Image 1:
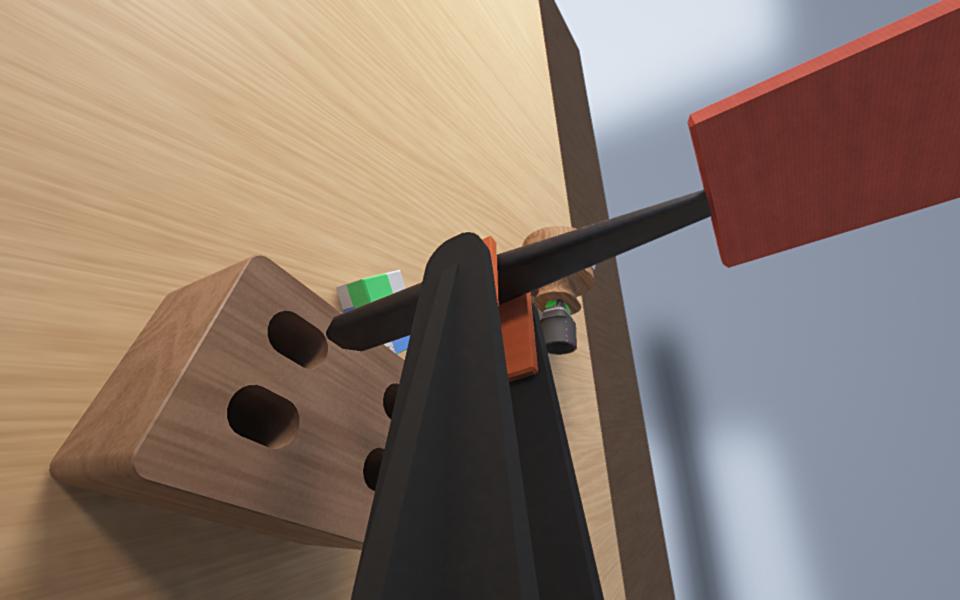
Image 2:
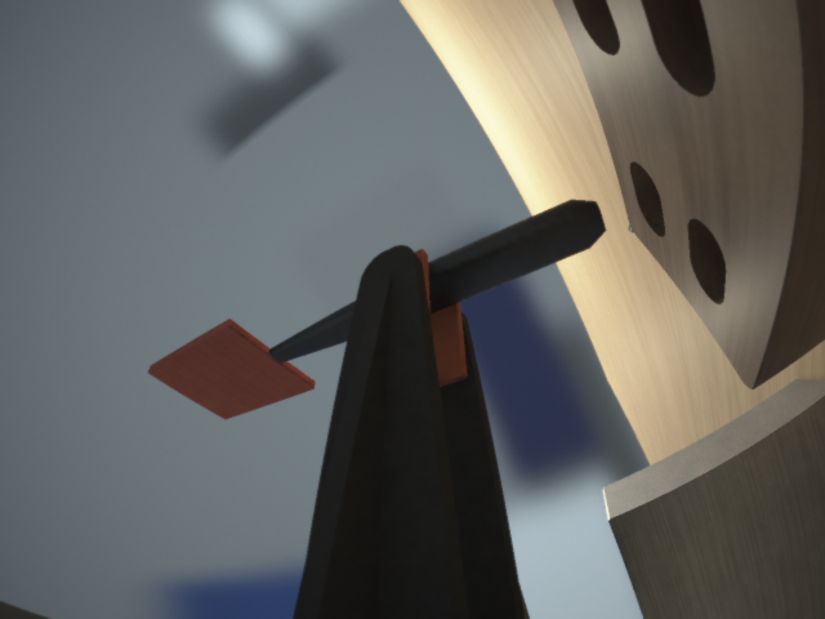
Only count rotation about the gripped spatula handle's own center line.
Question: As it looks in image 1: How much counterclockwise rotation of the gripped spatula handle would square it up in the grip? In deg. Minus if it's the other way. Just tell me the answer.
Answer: 0

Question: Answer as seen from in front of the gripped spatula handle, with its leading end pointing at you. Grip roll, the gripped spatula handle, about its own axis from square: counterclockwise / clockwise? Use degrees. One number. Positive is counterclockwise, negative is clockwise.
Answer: 0
